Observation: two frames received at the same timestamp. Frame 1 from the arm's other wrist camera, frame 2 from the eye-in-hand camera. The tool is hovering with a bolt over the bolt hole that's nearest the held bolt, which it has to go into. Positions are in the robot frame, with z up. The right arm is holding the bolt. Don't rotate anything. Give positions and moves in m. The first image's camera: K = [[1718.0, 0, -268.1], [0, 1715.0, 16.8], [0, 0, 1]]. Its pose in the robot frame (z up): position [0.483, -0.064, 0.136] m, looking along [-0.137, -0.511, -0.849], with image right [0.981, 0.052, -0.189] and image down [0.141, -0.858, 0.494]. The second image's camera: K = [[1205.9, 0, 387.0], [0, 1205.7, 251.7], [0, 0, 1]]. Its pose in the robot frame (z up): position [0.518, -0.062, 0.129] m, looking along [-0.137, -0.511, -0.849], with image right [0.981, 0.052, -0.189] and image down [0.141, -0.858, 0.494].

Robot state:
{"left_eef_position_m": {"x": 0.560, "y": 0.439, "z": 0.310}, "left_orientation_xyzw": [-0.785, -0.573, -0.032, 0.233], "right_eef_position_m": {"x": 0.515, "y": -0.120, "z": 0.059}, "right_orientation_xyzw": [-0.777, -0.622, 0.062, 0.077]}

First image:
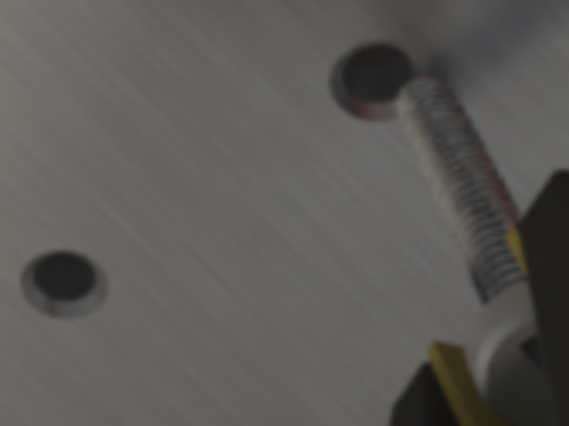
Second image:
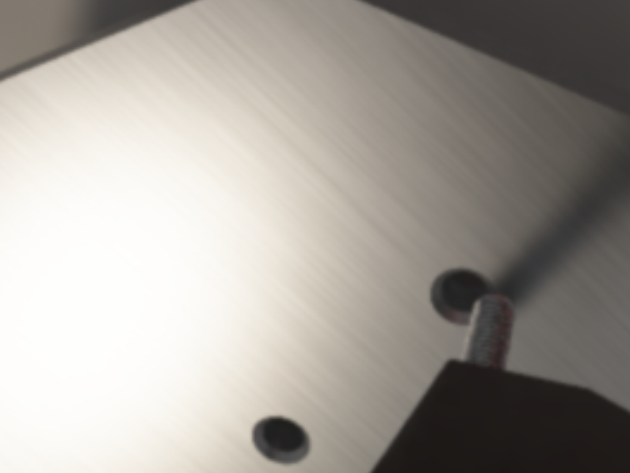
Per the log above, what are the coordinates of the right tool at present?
{"x": 0.515, "y": -0.120, "z": 0.059}

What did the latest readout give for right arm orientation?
[-0.777, -0.622, 0.062, 0.077]

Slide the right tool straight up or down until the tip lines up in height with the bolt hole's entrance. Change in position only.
{"x": 0.000, "y": 0.000, "z": 0.000}

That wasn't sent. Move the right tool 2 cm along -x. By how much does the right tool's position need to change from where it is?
{"x": -0.020, "y": 0.000, "z": 0.000}
